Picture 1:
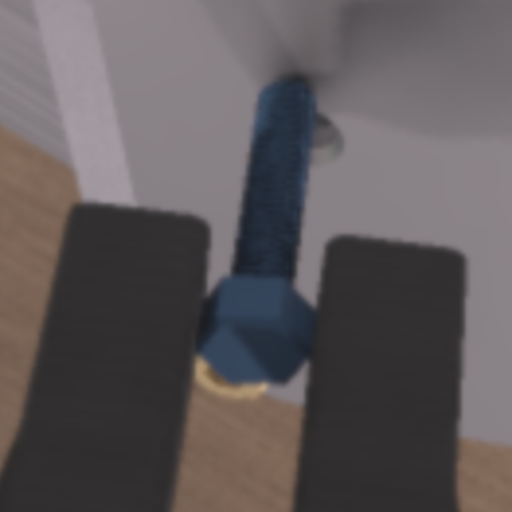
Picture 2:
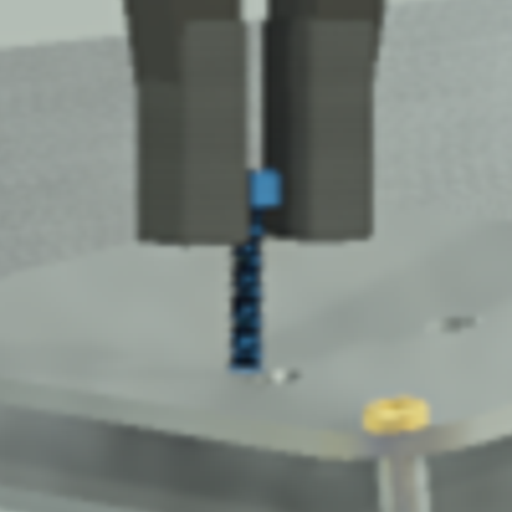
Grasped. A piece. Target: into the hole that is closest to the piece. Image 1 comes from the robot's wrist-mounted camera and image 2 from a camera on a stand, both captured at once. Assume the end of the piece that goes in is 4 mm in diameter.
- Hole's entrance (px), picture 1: (300,135)
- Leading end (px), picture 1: (287,100)
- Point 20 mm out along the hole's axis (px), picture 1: (210,380)
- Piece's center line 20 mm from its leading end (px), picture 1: (253,346)
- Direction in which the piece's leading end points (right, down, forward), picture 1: [0.07, -0.73, 0.68]
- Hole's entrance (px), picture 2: (273,378)
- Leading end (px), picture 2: (246,370)
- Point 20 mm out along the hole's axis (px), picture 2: (253,189)
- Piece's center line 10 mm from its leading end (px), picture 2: (246,274)
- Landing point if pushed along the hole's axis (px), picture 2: (246,375)
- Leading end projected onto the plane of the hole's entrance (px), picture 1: (289,95)
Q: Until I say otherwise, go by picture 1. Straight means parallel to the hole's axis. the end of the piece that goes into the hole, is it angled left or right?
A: left
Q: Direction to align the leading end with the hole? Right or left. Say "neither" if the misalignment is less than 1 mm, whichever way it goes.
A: Right
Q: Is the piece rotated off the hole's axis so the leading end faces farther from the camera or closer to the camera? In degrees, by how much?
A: Farther, 5.4 degrees
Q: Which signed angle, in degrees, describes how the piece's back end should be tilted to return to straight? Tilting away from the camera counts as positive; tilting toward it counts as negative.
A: +5.4°
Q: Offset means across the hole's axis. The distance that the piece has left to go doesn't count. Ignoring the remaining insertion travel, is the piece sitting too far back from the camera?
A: No.
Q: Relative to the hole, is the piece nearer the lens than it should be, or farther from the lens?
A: Nearer
